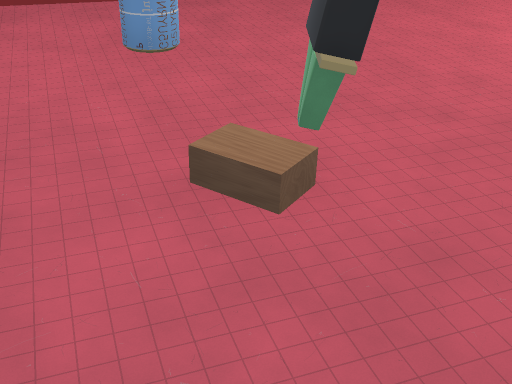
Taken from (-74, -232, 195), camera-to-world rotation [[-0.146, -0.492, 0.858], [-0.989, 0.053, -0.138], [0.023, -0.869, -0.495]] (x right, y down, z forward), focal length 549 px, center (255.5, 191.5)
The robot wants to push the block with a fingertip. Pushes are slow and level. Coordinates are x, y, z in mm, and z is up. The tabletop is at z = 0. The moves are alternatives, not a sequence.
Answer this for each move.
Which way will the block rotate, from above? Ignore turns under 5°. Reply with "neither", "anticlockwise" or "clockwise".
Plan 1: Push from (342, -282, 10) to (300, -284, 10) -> anticlockwise
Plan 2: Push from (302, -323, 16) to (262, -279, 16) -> clockwise
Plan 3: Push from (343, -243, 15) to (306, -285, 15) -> clockwise
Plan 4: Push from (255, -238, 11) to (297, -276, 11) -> clockwise
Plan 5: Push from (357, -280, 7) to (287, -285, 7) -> anticlockwise
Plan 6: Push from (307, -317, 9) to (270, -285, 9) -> clockwise
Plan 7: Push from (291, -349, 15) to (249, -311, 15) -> clockwise
